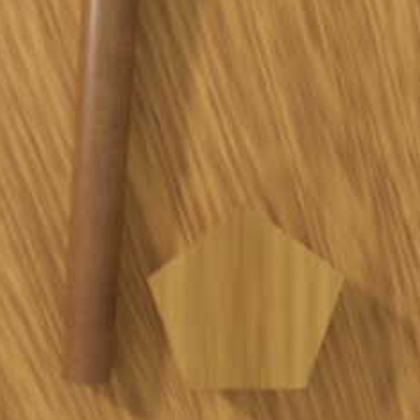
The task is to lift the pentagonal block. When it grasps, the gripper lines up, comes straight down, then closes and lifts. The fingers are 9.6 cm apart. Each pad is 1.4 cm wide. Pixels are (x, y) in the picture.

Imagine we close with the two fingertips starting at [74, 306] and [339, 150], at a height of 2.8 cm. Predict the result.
The fingers miss it, and close on air.
